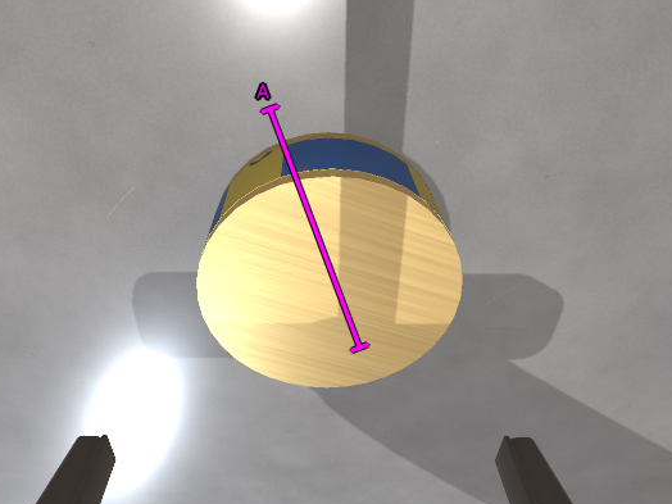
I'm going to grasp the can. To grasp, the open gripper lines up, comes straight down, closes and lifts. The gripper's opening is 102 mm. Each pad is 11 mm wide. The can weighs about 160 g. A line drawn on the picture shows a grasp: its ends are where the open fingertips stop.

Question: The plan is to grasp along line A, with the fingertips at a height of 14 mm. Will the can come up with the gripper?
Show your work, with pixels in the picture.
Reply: Open fingertips: (269, 109) and (359, 347)
Way in: clear.
The fingers overlap it by 21 mm from their tips.
Width at the pads: 84 mm
Once gripped, the pads press on it head-on.
Weight: about 160 g
Center of mass: (327, 267), 0 mm horizontally from the middle of where it's gripped
The pads can hold that.
Answer: Yes
